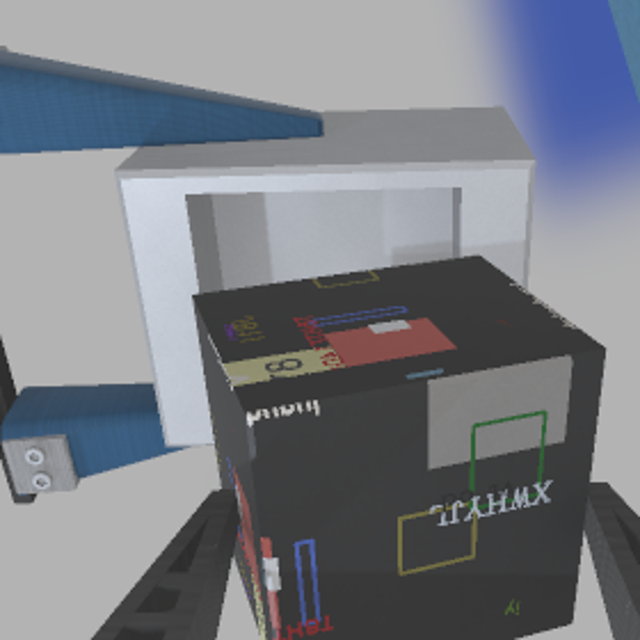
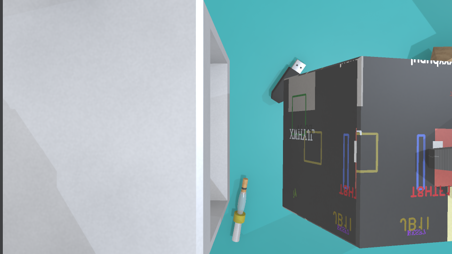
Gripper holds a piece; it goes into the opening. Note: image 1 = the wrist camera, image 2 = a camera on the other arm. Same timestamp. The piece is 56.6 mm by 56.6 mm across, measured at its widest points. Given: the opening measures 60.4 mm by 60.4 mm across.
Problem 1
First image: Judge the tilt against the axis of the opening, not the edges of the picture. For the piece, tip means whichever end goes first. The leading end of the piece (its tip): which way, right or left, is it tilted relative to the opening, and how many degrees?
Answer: Left, 19°
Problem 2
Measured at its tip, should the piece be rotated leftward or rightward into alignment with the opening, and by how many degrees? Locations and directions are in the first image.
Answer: Rightward, 19°
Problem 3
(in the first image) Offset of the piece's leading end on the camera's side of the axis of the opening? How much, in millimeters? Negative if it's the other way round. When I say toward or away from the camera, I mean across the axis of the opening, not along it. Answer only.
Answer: -4.1
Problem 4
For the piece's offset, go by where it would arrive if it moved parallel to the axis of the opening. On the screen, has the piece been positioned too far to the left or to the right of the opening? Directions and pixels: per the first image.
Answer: It has been positioned too far to the right.
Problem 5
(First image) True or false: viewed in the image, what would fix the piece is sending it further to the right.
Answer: False
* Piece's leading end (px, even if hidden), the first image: (347, 404)
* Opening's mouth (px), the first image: (331, 321)
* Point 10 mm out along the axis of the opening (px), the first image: (328, 338)
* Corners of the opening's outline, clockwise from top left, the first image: (184, 194), (461, 187), (456, 430), (220, 435)
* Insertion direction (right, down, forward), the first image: [0.00, -0.54, 0.84]
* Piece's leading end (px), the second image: (312, 146)
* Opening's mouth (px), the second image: (220, 133)
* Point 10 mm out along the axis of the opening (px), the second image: (248, 133)
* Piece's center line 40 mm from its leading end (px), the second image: (405, 146)
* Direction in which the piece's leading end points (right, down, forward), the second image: [-0.97, -0.01, -0.25]
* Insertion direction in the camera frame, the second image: [-1.00, 0.00, 0.09]
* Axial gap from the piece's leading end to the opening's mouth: 33.3 mm
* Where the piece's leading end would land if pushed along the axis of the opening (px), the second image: (222, 146)
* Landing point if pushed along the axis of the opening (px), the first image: (353, 340)
